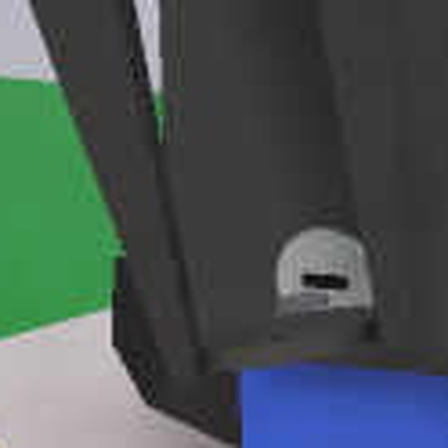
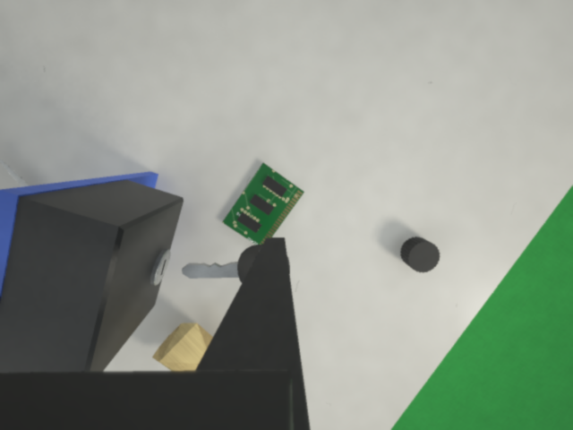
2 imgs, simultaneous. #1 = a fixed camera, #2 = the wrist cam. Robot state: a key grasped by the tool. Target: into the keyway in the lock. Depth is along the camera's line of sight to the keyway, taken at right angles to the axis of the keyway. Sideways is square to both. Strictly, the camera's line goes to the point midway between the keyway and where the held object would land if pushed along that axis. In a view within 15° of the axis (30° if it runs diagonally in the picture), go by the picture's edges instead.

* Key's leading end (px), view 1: (307, 297)
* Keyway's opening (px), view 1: (324, 281)
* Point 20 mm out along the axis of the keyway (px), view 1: (271, 308)
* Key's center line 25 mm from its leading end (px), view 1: (298, 322)
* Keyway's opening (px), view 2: (163, 267)
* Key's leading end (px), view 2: (182, 270)
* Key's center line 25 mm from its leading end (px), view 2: (235, 269)
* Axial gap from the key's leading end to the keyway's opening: 9 mm
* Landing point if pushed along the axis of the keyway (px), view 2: (164, 265)
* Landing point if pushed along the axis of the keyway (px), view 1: (330, 286)
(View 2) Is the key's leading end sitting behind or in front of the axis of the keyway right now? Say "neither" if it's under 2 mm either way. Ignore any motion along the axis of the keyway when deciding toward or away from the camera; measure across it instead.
neither
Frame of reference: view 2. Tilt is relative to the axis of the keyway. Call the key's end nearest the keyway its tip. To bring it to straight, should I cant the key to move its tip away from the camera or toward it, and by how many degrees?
Tip toward the camera, 13.1°
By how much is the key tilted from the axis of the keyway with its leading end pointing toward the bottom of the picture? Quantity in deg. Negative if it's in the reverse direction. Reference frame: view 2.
16.4
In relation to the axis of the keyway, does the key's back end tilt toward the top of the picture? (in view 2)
Yes
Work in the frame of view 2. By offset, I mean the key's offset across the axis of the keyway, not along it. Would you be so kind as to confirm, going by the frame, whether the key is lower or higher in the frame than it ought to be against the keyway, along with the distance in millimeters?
Higher, 1 mm
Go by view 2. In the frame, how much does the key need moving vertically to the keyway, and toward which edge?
1 mm, toward the bottom edge
